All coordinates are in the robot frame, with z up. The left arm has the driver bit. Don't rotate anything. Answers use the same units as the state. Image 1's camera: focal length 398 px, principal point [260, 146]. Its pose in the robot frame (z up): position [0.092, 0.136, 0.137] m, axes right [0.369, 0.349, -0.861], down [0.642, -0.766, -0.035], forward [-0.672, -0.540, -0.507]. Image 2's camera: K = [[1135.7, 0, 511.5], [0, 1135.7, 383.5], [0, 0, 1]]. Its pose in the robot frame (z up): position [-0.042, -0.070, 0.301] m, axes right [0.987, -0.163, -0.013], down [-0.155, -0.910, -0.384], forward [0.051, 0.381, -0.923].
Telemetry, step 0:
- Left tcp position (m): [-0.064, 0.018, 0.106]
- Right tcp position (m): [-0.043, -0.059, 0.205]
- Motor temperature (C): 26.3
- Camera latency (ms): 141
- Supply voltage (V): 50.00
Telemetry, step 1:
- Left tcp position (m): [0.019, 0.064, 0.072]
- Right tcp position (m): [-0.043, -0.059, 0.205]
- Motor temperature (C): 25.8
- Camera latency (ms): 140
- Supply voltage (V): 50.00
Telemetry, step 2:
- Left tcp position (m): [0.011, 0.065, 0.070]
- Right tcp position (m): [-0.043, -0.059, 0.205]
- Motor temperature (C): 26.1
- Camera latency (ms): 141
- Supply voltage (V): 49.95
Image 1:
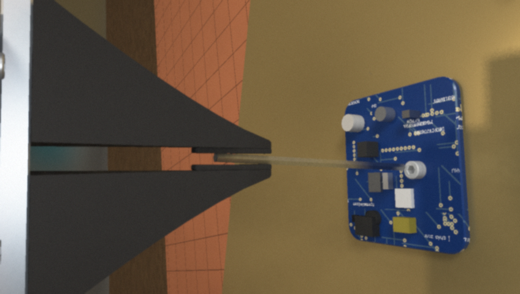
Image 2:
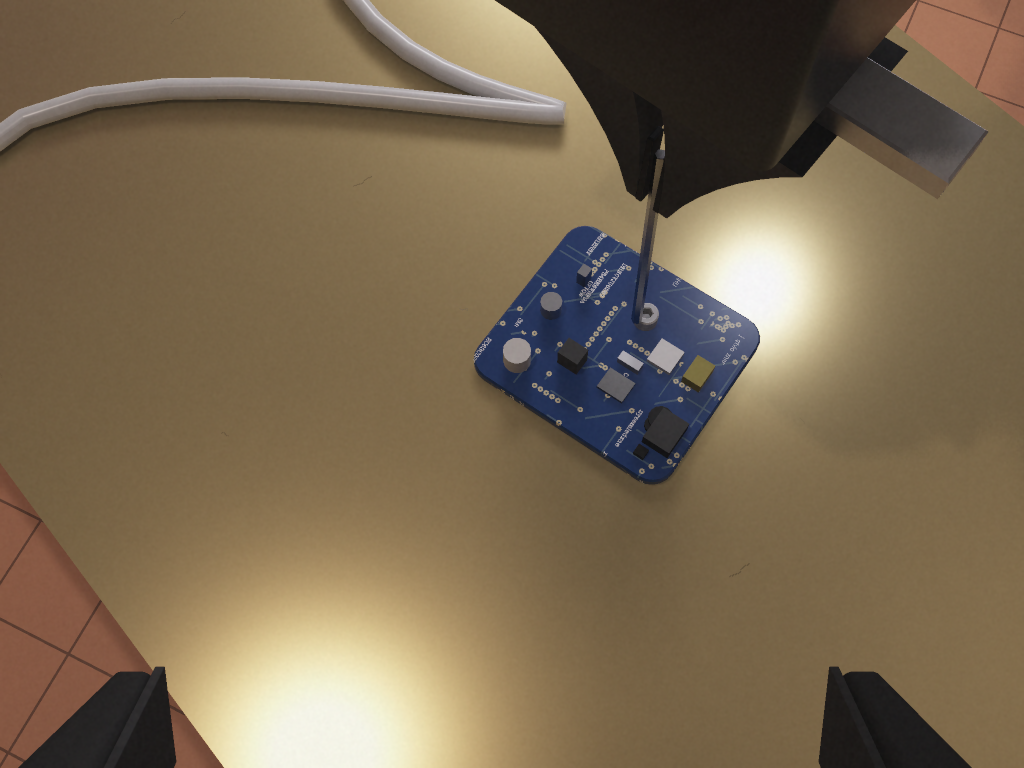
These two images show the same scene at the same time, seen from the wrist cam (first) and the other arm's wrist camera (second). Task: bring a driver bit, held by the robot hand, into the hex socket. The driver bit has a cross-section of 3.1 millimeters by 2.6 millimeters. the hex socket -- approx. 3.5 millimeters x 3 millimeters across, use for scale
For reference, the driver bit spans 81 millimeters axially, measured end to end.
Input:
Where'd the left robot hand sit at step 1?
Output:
[0.019, 0.064, 0.072]

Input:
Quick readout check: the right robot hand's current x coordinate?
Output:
-0.043 m

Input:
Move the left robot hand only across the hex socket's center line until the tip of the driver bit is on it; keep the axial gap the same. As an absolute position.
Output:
[0.014, 0.067, 0.070]
